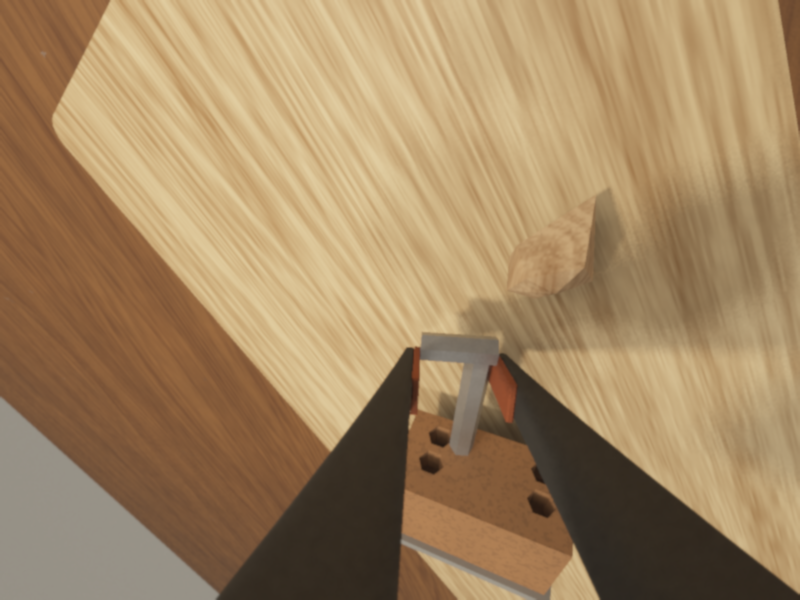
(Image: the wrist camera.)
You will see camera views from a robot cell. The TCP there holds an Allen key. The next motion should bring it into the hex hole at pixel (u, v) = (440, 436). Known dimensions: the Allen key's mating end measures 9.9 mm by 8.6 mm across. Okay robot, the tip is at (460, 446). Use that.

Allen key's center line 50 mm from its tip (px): (477, 365)
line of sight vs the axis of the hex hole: 34 deg
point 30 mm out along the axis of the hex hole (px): (446, 391)
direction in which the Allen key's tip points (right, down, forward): [-0.02, 0.79, 0.61]
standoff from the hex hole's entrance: 0.1 mm
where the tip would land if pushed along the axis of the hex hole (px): (460, 446)
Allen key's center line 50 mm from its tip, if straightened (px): (477, 365)
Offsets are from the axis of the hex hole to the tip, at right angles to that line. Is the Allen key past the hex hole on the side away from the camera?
No
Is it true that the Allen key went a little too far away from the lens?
No
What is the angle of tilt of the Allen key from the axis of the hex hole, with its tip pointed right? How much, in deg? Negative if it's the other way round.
0
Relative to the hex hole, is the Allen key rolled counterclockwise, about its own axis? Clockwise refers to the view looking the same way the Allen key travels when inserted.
yes
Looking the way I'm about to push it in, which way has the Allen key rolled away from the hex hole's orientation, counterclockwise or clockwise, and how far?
Counterclockwise, 17°.
